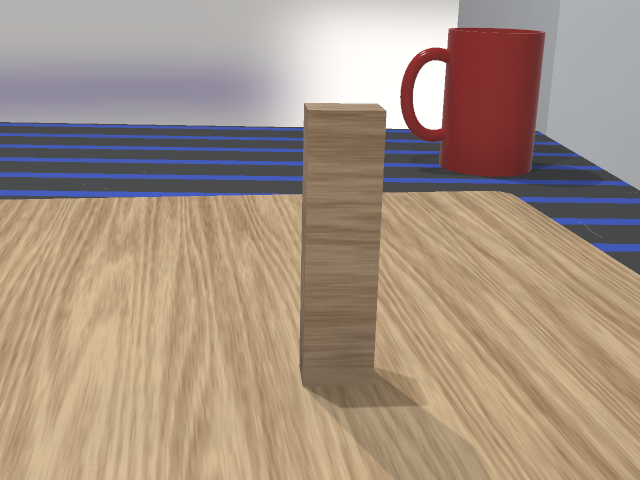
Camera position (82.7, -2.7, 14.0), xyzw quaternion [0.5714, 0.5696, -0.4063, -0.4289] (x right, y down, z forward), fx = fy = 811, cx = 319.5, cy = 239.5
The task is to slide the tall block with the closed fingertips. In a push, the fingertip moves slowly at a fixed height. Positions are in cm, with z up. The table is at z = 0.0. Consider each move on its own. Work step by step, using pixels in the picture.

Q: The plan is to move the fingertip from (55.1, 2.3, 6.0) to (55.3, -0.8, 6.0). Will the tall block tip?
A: Center of mass: (339, 248)
Path: (439, 220) to (353, 220)
The push is 6.0 cm up, and the edge of the base is 1.3 cm past the center of mass.
Tipping takes table friction over about 0.2, and most tables have more.
Answer: Yes.

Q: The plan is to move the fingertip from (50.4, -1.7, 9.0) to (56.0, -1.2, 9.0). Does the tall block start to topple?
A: Center of mass: (339, 248)
Path: (326, 113) to (345, 140)
The push is 9.0 cm up, and the edge of the base is 0.8 cm past the center of mass.
Tipping takes table friction over about 0.1, and most tables have more.
Answer: Yes
